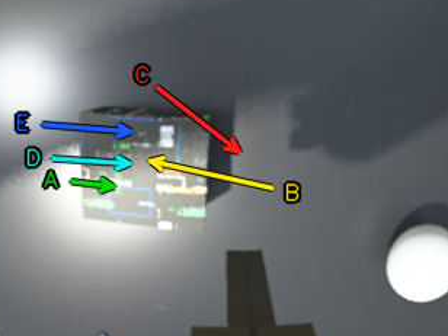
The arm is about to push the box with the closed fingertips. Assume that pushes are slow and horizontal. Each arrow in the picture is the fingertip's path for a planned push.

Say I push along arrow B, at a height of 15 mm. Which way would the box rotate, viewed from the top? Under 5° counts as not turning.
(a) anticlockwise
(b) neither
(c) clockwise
b
